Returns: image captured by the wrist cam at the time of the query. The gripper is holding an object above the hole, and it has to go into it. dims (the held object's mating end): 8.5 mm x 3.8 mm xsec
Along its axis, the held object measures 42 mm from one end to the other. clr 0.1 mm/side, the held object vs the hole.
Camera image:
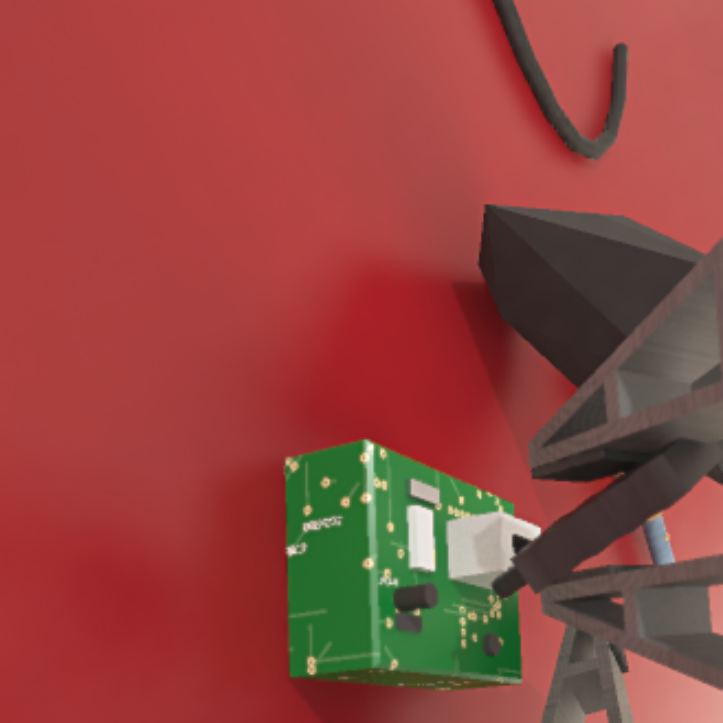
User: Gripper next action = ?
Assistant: Tilt the object's back end 21 deg toward the bottom of the picture and 11 deg away from the viewer, pivoting on its tip. Turn it 30 deg clockwise, as seen from its back end. Move the object 5.8 mm toward the top of the picture and 12.7 mm away from the viewer. Then push it straight in.
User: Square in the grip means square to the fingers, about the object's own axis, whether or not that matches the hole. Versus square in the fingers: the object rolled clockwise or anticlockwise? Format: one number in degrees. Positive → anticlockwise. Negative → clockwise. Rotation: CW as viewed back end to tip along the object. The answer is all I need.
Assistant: 26
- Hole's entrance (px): [523, 547]
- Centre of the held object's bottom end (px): [506, 583]
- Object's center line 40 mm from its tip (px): [685, 461]
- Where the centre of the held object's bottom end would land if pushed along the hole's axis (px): [496, 585]
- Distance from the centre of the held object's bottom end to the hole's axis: 14.0 mm
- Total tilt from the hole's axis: 23 deg
